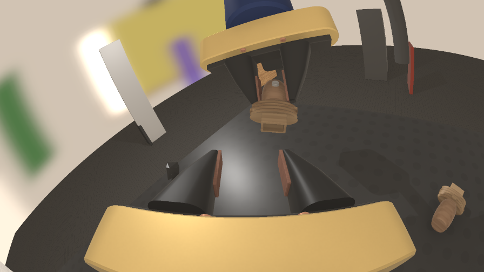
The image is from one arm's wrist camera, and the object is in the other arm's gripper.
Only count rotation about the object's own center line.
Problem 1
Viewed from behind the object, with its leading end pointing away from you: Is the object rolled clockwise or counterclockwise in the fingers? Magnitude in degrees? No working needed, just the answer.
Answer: 18 deg counterclockwise
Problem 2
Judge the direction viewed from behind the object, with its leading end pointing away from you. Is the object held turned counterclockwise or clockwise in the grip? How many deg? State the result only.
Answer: 18 deg counterclockwise
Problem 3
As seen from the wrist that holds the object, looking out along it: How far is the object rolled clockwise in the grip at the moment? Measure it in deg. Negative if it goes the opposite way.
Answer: -18
